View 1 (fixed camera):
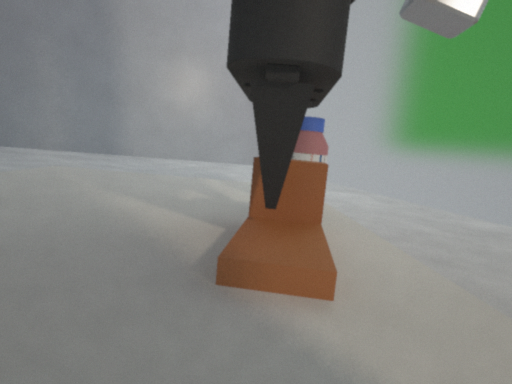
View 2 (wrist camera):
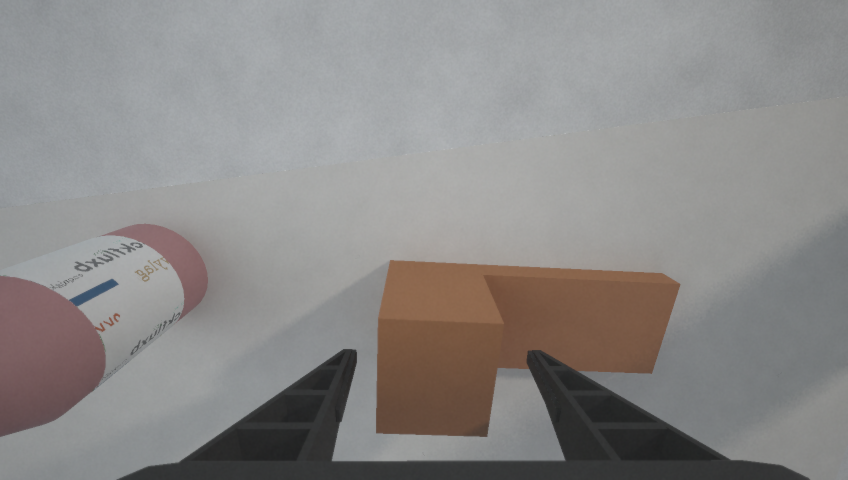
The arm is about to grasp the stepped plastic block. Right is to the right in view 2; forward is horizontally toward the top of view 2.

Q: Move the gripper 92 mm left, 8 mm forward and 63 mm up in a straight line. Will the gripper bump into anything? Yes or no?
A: Yes
